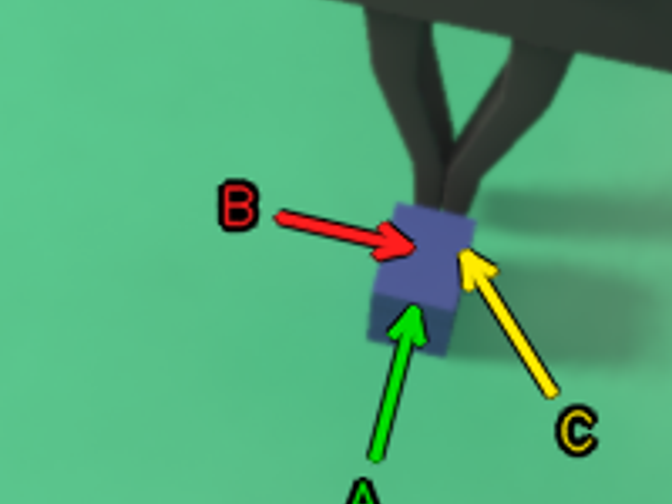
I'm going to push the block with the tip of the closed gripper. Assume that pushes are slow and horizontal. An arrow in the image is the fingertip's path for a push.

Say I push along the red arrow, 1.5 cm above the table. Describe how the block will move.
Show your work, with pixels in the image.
The push goes from (281, 217) to (407, 247).
In the image, it goes mostly right.
The center of mass is at (420, 281).
The push's line passes above the center of mass.
Pushing right, above the center of mass, turns it clockwise.
Answer: It slides, and turns clockwise by about 20° (seen from above).
